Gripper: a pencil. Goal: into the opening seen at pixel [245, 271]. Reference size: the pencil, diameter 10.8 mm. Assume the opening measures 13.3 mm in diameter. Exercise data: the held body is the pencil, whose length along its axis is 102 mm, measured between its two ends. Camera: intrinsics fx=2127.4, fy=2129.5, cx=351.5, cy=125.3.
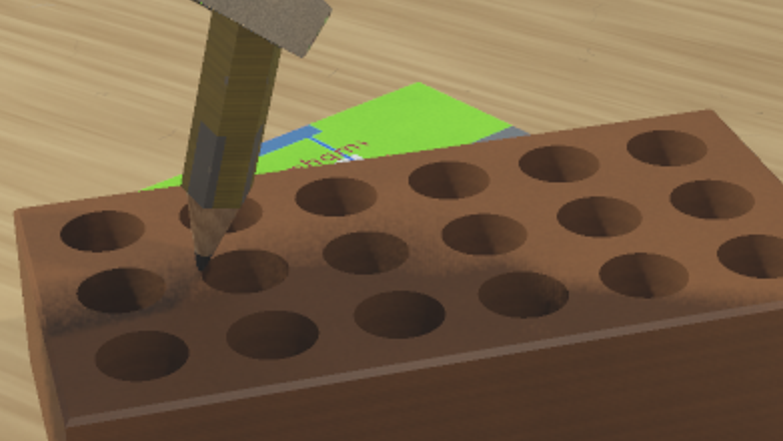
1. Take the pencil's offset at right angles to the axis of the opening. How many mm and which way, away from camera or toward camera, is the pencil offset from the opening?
1.1 mm away from the camera.
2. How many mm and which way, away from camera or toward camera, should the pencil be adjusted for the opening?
1.1 mm toward the camera.
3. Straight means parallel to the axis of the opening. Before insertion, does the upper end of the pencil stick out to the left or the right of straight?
right
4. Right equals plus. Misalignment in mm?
-6.7 mm
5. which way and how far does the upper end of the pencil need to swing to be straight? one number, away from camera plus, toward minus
+17°
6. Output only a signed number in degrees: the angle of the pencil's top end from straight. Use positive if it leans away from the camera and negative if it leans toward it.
-17
